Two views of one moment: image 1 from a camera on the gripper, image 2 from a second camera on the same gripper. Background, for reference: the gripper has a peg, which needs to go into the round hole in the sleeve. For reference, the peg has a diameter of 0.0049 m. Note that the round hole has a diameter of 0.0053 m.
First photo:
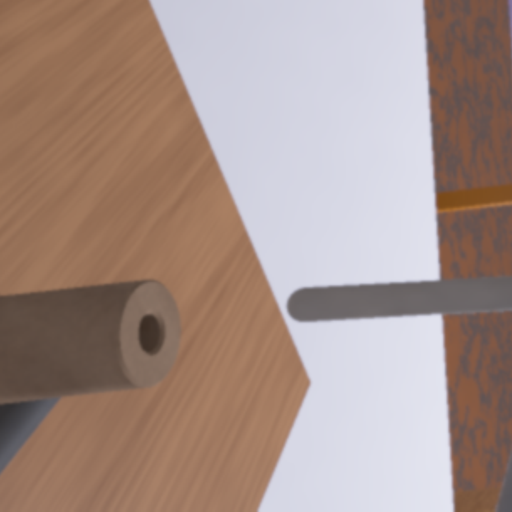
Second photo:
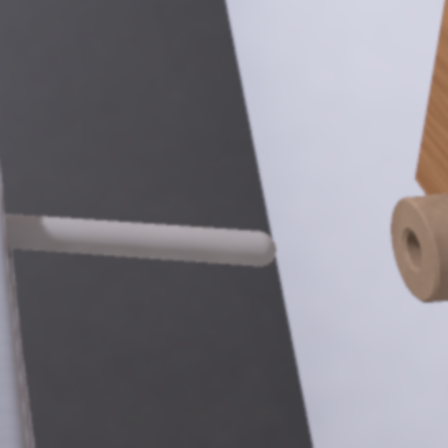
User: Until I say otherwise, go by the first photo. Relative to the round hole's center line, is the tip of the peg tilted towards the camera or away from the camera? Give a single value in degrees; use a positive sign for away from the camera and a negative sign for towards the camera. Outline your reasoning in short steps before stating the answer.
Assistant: If it were straight, the peg would be seen about 65° from end-on
It's seen about 74° from end-on
Its tail end leans 74 - 65 = 9° away from the camera, so its tip points towards the camera
Final answer: -9
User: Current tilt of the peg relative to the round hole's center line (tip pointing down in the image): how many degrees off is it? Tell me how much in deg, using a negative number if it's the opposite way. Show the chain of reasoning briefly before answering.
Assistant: Tip at (287, 305)
30 mm back along its center line: (502, 293)
If it were straight, that would be at (497, 282)
The difference has a component of 11.7 px down in the image
At about 7.15 px/mm, that's 11.7 / 7.15 = 1.6 mm
Its tail end leans asin(1.6 / 30) = 3° that way, so its tip points up in the image
Final answer: -3
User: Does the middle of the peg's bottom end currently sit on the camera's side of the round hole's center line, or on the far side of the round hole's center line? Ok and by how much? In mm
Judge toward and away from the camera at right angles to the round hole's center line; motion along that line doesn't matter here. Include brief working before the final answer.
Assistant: The first photo: tip at (287, 305), round hole at (152, 332)
The second photo: tip at (275, 249), round hole at (411, 249)
Let g be the gap along the axis, d the offset away from the first photo's camera, and s the offset downward in the first photo
s ≈ -1.6 mm
In the first photo it looks 16.6 mm out along the axis: 0.85 g + 0.53 d = 16.6
In the second photo it looks -1.7 mm across the axis (down is positive): -0.99 d - 0.11 s = -1.7
Solving: g = 18.3 mm, d = 1.9 mm
Final answer: Far side, 1.9 mm
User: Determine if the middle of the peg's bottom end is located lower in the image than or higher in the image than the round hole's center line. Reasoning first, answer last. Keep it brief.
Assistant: Tip at (287, 305), round hole at (152, 332)
Gap along the axis ≈ 18.4 mm
Pushed straight in, it lands at (160, 319)
Its miss has a component of 11.7 px up in the image
Scale that way ≈ 7.27 px/mm
Offset = 11.7 / 7.27 = 1.6 mm
Final answer: Higher
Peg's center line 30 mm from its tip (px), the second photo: (69, 235)
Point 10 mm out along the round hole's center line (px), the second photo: (340, 256)
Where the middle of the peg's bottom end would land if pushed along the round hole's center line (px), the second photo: (404, 238)
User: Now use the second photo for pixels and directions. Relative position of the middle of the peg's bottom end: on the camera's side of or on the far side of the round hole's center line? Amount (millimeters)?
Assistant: Far side, 1.8 mm
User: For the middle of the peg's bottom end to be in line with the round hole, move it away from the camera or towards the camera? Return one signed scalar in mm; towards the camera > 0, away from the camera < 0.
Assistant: 1.8
